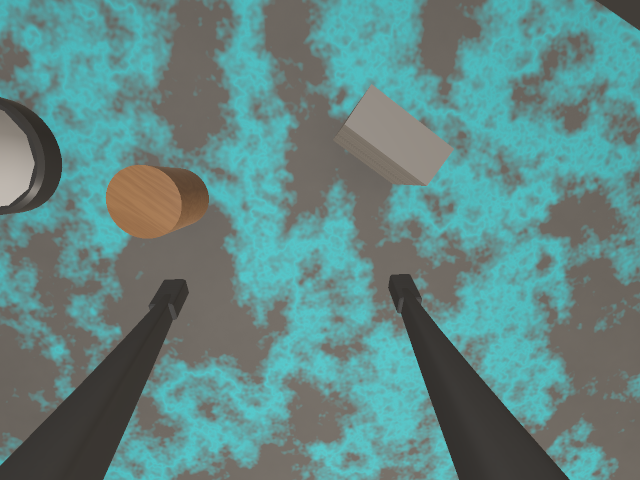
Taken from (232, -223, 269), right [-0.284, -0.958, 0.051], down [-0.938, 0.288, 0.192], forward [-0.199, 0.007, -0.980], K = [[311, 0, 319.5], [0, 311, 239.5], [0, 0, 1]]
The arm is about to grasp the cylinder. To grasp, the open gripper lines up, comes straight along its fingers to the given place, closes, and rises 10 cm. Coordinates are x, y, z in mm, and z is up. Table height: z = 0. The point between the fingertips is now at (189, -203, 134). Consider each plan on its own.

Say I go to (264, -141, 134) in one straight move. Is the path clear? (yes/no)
yes

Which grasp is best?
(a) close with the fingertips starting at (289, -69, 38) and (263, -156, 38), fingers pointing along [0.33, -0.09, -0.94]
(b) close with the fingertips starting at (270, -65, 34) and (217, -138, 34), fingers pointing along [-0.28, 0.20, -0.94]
(b)

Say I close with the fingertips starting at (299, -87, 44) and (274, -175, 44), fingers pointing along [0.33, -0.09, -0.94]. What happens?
The fingers miss it, and close on air.

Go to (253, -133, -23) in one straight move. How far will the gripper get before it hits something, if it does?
About 85 mm

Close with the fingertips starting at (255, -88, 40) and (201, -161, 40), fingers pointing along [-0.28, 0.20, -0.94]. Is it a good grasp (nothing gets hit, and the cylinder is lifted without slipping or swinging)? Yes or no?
Yes

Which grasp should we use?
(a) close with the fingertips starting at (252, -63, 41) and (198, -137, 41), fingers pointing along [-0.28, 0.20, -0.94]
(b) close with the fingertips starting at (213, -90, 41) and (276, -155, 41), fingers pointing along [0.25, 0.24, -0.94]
(b)

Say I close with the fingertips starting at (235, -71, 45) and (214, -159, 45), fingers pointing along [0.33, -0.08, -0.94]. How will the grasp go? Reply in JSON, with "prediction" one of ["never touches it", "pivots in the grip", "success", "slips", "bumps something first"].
{"prediction": "slips"}

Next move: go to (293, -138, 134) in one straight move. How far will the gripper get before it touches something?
All the way

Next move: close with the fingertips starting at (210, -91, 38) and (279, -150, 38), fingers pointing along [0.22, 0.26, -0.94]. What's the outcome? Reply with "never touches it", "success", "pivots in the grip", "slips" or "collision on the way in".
success

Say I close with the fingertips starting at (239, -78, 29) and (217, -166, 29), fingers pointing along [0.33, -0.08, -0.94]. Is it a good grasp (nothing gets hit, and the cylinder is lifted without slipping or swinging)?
No
